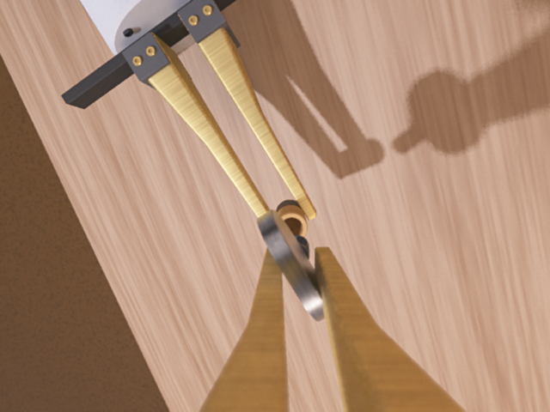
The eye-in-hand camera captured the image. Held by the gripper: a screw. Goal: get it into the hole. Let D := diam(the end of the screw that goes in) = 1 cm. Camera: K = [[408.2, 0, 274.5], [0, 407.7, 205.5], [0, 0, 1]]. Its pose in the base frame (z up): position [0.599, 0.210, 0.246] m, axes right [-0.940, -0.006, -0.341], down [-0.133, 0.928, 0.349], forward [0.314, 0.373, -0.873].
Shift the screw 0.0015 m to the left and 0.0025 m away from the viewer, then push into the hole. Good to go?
Not yet. That move goes the wrong way. Swing the screw's tail end 3° to the right and 10° away from the viewer, pivoting on its tip. Shift the screw 0.0015 m to the left and 0.0025 m toward the viewer. Then guide it straight in.

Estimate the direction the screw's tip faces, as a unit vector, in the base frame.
[0.25, 0.29, -0.92]

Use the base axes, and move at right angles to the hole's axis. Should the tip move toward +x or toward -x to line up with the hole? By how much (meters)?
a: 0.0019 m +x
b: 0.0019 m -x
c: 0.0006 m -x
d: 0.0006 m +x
a

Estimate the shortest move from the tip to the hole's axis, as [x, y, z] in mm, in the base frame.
[1.9, -2.2, 0.4]

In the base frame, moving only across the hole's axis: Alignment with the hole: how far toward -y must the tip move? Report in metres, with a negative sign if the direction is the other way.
0.0022

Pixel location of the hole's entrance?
(291, 228)

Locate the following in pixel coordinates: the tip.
(297, 246)

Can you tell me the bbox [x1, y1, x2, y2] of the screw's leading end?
[286, 235, 309, 257]

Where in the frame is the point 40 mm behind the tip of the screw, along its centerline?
(295, 268)

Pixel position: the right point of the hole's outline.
(303, 226)

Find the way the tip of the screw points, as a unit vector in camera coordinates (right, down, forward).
[0.07, -0.08, 0.99]

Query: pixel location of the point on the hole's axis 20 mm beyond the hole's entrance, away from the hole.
(293, 243)

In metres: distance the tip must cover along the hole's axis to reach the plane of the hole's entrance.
0.0176 m

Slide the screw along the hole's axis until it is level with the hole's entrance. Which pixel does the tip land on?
(295, 233)

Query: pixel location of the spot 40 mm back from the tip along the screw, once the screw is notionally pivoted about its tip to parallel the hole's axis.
(304, 288)
